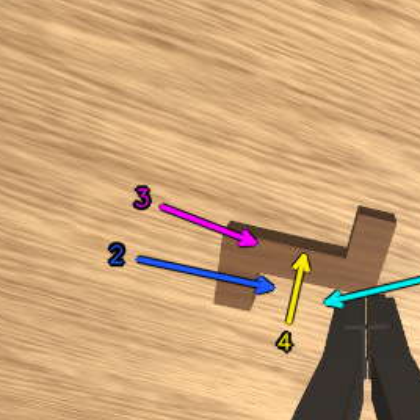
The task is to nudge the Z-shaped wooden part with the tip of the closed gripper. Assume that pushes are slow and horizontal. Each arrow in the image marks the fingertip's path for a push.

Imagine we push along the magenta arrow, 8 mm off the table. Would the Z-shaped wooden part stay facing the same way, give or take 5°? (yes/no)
yes
